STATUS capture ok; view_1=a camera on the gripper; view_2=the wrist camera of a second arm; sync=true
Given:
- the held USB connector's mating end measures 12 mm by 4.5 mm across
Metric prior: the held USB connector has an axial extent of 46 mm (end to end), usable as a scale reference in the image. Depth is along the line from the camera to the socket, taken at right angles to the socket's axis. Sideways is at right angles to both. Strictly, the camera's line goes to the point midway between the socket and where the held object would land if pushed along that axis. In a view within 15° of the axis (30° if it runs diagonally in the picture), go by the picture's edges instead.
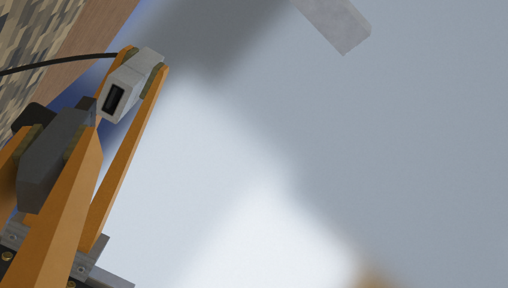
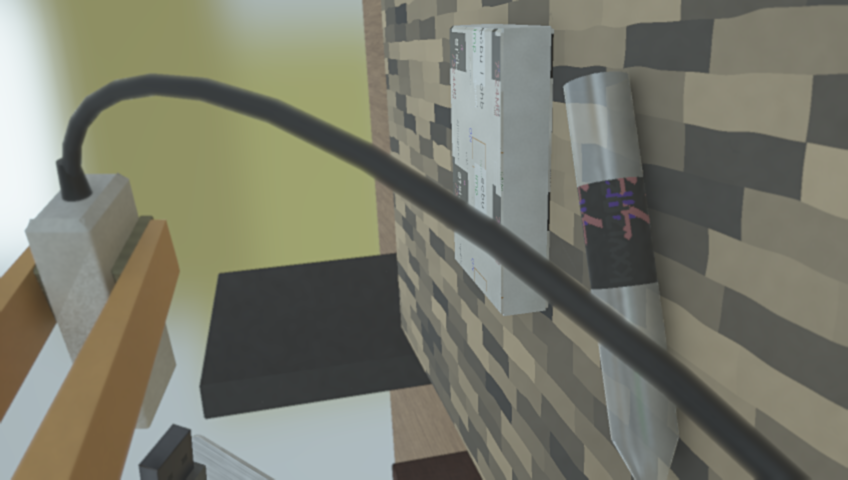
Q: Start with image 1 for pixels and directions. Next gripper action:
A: Tilt the held USB connector's back end 6.6° up in the image, pivoting on its tip. Twist it 16.3° clockwise, as seen from its back end. Shift the held USB connector 2 mm down in the image and 1 mm toward the camera. Then slide it straight in.
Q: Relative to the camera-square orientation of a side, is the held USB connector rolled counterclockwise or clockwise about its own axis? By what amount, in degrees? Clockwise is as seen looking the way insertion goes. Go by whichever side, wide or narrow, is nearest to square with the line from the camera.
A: 26.5° counterclockwise
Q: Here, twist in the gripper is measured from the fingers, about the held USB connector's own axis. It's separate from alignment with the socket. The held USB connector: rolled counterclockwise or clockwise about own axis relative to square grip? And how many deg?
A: 12.8° clockwise
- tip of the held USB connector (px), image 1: [89, 112]
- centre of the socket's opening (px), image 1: [112, 100]
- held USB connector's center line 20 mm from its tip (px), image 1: [67, 142]
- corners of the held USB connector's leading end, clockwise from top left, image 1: [83, 95], [97, 98], [95, 128], [82, 125]
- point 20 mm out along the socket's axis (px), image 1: [89, 122]
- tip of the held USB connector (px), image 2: [165, 445]
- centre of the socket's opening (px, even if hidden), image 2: [138, 394]
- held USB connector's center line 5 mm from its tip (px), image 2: [167, 462]
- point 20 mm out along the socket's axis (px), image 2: [159, 464]
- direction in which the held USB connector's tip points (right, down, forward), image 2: [0.11, -0.85, -0.52]
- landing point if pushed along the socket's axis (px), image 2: [150, 396]
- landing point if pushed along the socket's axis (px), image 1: [105, 97]
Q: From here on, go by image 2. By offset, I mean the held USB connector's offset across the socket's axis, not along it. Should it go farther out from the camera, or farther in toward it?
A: Farther out from the camera, 2 mm.
